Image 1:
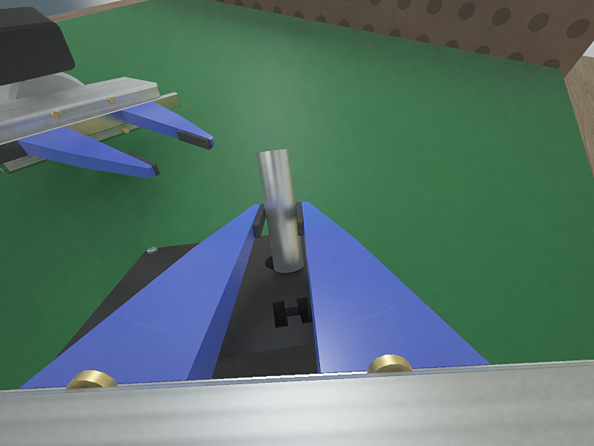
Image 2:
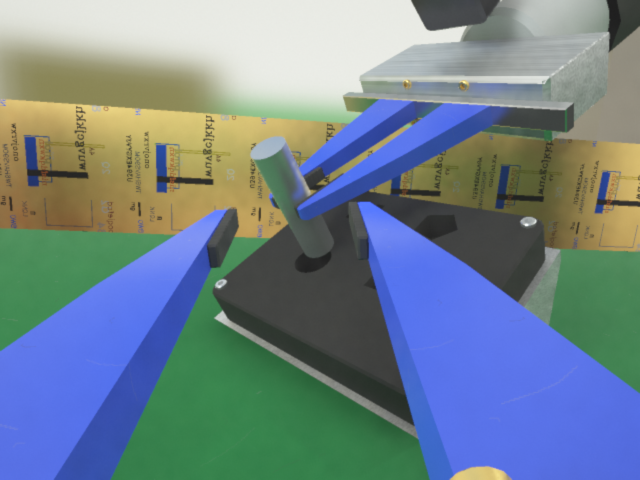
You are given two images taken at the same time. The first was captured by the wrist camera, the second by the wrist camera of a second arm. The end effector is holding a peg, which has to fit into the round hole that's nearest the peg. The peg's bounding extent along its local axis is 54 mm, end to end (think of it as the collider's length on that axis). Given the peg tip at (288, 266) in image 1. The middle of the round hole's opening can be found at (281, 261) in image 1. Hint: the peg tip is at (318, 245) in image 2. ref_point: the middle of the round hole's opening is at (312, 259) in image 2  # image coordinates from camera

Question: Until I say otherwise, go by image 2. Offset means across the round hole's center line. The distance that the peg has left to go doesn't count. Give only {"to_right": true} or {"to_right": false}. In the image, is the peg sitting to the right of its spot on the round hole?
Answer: {"to_right": true}
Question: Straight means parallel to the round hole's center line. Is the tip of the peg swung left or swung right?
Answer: It's swung right.
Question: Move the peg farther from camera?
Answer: No
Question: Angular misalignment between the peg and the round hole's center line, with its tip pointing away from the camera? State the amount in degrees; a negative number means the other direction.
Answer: 6.9
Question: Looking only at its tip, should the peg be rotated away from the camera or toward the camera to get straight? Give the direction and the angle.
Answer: Toward the camera, 6.9°
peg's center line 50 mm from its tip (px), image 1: (273, 159)
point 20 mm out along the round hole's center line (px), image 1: (278, 224)
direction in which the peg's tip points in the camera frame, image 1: [0.13, 0.96, 0.24]
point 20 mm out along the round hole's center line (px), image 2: (297, 222)
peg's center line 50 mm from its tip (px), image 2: (271, 155)
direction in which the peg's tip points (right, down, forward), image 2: [0.35, 0.69, 0.63]
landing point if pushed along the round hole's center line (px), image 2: (319, 248)
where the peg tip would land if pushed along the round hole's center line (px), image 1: (289, 268)
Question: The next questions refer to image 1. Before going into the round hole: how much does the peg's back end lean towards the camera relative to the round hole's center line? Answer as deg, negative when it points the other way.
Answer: -7.5
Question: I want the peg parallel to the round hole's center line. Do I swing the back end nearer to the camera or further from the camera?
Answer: nearer
